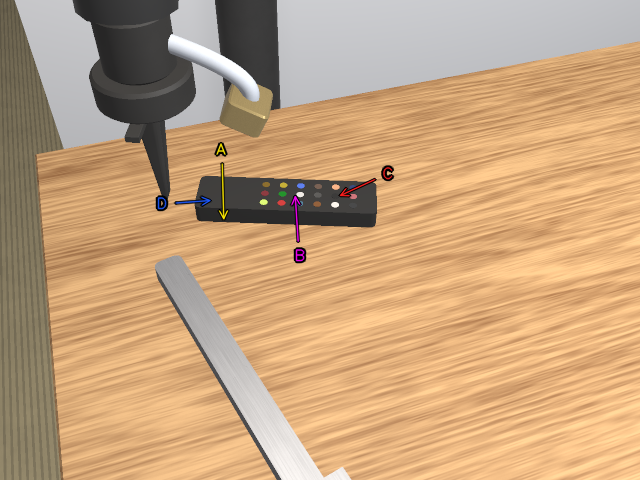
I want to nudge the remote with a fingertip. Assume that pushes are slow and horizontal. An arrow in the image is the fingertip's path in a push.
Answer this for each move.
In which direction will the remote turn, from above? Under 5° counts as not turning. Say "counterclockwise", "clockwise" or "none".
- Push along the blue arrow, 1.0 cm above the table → none
